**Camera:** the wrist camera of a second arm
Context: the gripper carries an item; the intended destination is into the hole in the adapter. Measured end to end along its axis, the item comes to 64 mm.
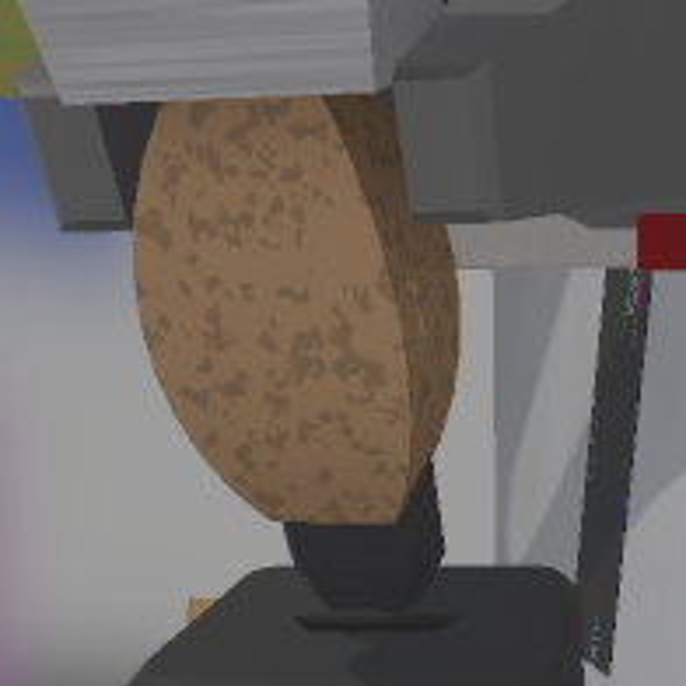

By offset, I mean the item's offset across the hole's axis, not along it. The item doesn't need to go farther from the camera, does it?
Yes, it does.
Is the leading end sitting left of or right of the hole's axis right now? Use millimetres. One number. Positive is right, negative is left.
-0.4
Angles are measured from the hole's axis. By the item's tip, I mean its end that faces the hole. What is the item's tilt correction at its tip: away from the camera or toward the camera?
The tip needs 12.4° toward the camera.
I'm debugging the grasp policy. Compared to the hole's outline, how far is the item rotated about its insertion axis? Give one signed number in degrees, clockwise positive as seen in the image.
8.5°
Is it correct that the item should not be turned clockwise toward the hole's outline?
Yes
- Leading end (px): x=369, y=603
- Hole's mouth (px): x=376, y=623
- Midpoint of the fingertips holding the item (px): x=252, y=154
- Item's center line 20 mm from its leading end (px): x=311, y=313
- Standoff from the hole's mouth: 2.0 mm
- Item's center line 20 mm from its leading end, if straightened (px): x=341, y=301
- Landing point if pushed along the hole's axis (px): x=372, y=629
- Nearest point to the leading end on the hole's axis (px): x=374, y=597
